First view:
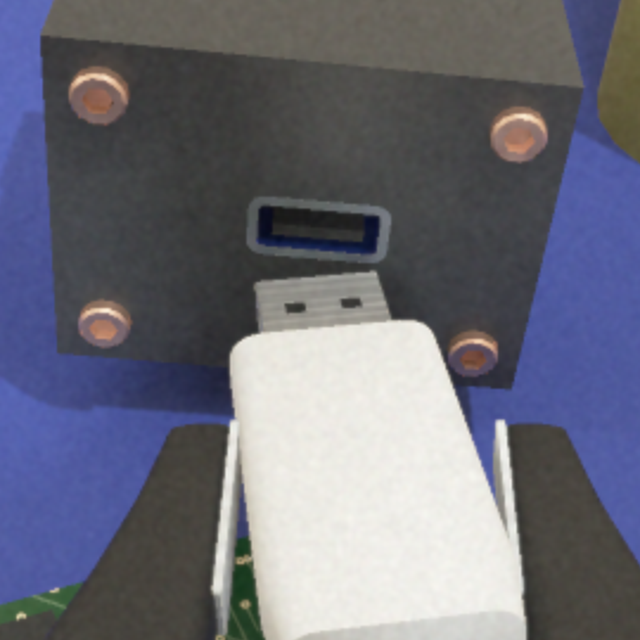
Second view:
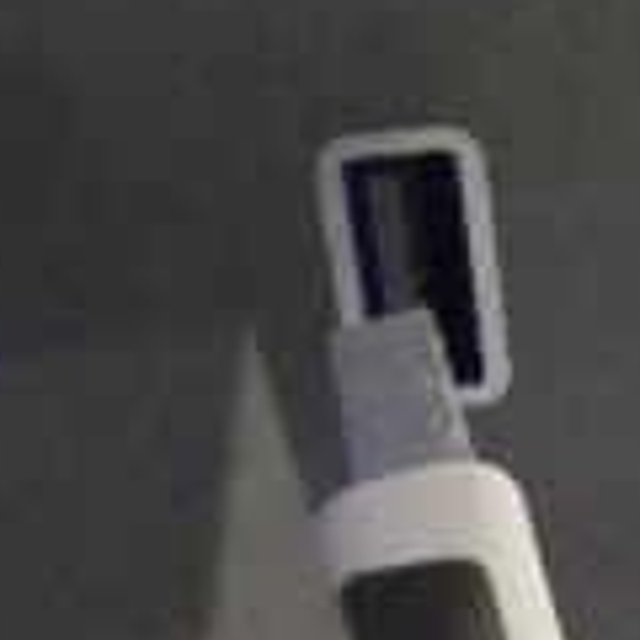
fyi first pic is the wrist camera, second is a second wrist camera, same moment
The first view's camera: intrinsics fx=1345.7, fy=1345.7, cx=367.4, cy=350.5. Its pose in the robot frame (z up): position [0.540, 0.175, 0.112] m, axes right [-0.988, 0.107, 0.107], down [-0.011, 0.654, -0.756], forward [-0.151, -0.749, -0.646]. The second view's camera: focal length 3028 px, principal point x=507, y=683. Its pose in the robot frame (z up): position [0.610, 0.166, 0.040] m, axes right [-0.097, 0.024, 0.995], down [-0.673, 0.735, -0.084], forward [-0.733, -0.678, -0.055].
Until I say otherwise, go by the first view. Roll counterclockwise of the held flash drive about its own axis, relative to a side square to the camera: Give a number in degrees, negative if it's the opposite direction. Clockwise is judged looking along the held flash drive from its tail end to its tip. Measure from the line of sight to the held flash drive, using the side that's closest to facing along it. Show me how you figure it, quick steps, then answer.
Across its tip, its midline runs from x=255, y=300 to x=376, y=289
Square to the camera, that would run from x=257, y=309 to x=375, y=280
So it's rolled about 10° clockwise
So: -10

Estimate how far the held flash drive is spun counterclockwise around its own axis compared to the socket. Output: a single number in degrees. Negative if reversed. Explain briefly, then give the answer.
Across its tip, its midline runs from x=255, y=300 to x=376, y=289
Matched to the socket, that would run from x=255, y=294 to x=376, y=295
So it's rolled about 6° counterclockwise
So: +6

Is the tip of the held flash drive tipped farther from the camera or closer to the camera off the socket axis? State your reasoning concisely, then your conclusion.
If it were straight, the held flash drive would be seen about 38° from end-on
It's seen about 31° from end-on
Its tail end leans 38 - 31 = 7° closer to the camera, so its tip points farther from the camera
So: Farther

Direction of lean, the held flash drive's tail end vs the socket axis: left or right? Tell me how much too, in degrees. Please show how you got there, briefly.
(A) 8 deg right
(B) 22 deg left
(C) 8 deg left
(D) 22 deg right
Tip at x=316, y=295
30 mm back along its center line: x=362, y=485
If it were straight, that would be at x=306, y=521
The difference has a component of 53.9 px right
At about 12.35 px/mm, that's 53.9 / 12.35 = 4.4 mm
Its tail end leans asin(4.4 / 30) = 8° that way, so its tip points left
So: A
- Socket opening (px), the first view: x=318, y=230
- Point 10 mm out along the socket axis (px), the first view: x=315, y=289
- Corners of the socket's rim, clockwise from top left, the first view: x=258, y=204, x=381, y=215, x=376, y=255, x=256, y=245
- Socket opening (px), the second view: x=415, y=274
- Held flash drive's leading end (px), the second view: x=406, y=417
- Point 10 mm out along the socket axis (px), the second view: x=413, y=406
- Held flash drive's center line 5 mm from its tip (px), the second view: x=423, y=500
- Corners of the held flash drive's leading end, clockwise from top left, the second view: x=320, y=329, x=427, y=301, x=485, y=499, x=386, y=525
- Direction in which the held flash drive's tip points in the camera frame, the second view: [-0.17, -0.74, 0.65]
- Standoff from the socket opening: 10.5 mm
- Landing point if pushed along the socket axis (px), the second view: x=408, y=277
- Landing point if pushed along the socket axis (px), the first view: x=319, y=232

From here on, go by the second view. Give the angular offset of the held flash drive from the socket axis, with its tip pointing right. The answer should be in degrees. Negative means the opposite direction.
-9

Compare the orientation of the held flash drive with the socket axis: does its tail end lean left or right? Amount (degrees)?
Right, 9 deg
